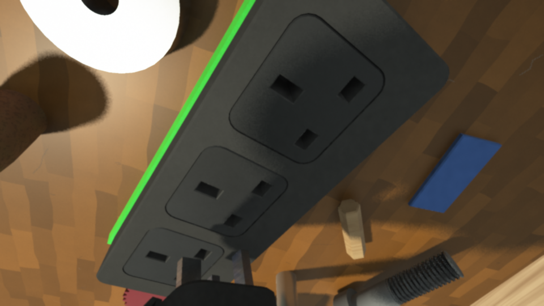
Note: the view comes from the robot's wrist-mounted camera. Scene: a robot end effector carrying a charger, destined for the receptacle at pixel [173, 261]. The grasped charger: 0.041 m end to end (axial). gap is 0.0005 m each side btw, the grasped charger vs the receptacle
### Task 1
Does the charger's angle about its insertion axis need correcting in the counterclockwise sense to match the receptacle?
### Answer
Yes.
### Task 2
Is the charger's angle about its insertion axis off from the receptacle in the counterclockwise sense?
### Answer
No.
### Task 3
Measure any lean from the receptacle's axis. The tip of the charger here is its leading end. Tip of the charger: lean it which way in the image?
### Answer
Right
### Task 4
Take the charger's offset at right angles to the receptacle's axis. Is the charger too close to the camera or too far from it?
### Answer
Too close
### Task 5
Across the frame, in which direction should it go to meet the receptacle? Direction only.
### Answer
left
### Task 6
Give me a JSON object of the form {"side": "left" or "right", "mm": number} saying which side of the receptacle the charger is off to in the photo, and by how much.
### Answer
{"side": "right", "mm": 14.0}
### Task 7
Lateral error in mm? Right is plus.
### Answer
14.0 mm
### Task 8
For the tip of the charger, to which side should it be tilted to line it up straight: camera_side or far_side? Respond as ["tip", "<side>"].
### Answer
["tip", "far_side"]
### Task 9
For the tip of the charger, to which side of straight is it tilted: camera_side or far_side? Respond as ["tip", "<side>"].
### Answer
["tip", "camera_side"]
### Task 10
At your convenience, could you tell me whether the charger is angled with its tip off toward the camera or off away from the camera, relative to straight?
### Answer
Toward
